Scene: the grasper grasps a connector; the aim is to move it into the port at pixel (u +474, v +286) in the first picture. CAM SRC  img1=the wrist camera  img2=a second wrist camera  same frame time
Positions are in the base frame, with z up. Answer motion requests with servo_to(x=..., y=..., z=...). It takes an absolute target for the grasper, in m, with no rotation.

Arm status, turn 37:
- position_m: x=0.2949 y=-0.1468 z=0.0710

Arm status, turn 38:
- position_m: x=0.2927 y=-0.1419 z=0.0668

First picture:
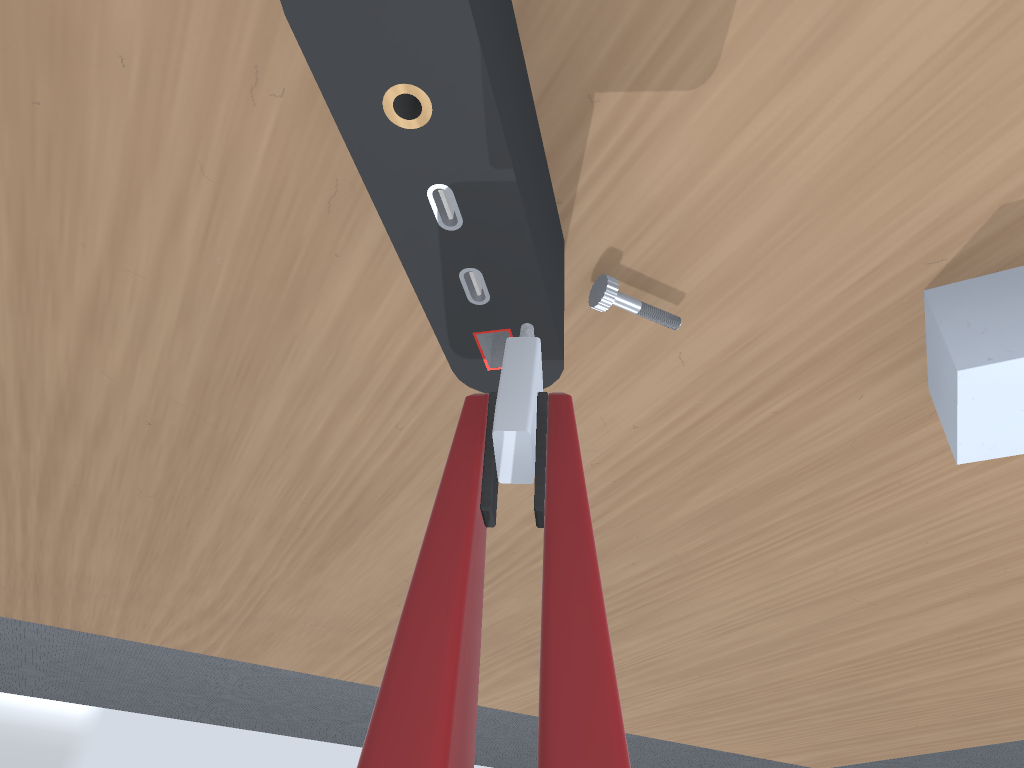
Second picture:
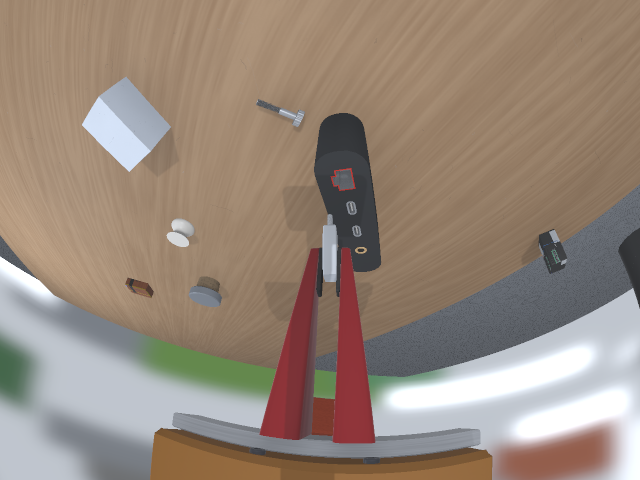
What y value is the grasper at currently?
-0.1419 m
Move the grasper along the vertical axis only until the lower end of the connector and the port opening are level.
servo_to(x=0.2927, y=-0.1419, z=0.0562)
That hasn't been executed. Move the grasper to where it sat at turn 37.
servo_to(x=0.2949, y=-0.1468, z=0.0710)
